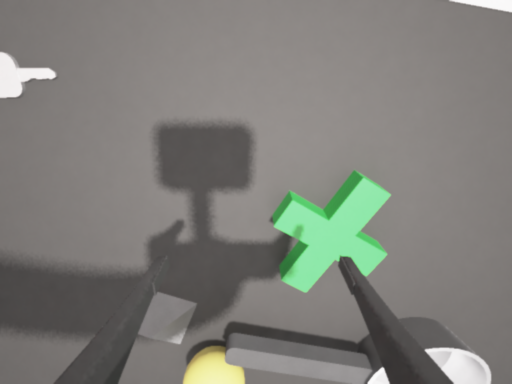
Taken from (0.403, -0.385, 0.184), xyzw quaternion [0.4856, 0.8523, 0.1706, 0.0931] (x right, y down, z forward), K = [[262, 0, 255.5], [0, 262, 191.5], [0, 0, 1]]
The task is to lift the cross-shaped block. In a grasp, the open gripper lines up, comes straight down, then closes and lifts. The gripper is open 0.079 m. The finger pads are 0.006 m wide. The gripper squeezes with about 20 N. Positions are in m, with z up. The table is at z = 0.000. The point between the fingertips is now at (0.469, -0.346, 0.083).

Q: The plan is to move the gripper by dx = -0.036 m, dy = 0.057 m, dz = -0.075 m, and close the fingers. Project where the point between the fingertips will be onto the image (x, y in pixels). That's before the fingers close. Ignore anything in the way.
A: (346, 194)

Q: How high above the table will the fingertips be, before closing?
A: 0.009 m

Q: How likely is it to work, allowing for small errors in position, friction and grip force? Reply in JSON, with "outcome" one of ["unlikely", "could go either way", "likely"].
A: {"outcome": "could go either way"}

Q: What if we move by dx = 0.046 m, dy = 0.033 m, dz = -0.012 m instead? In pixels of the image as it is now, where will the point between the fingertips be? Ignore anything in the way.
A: (261, 326)

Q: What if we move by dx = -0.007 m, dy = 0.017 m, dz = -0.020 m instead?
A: (287, 241)
